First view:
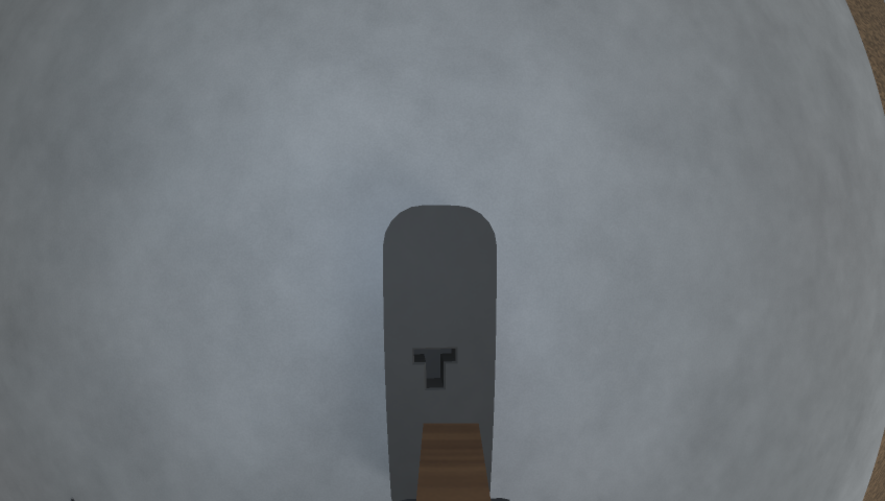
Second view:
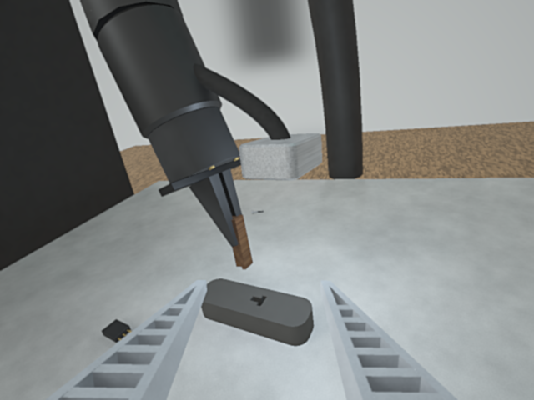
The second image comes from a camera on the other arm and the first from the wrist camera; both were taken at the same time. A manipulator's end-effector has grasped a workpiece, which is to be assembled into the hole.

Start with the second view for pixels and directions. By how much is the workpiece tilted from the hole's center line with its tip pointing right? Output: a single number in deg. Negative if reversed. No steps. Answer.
1

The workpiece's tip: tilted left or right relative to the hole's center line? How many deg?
right, 1 degree

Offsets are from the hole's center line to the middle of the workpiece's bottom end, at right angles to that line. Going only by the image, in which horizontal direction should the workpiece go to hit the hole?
Rightward

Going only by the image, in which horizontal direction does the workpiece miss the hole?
Leftward

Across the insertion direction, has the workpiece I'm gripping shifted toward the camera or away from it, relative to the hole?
It has shifted away from the camera.

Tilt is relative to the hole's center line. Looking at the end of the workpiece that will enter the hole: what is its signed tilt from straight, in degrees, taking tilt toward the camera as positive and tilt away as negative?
9°
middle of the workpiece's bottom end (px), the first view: (450, 445)
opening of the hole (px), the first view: (435, 369)
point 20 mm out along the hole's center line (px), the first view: (441, 391)
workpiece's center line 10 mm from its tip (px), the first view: (451, 471)
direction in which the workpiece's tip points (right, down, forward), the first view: [0.00, -0.10, 1.00]
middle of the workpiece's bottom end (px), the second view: (243, 265)
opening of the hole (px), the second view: (257, 299)
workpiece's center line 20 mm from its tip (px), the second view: (239, 244)
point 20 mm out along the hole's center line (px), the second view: (254, 281)
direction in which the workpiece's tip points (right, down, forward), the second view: [0.18, 0.95, 0.25]
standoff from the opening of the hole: 36.2 mm
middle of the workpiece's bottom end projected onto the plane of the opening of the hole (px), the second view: (250, 297)
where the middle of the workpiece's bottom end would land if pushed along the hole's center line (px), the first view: (436, 392)

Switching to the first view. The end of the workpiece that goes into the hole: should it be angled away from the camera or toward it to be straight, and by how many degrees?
Away from the camera, 4°

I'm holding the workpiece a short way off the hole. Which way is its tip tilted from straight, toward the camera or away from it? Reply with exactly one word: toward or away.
toward
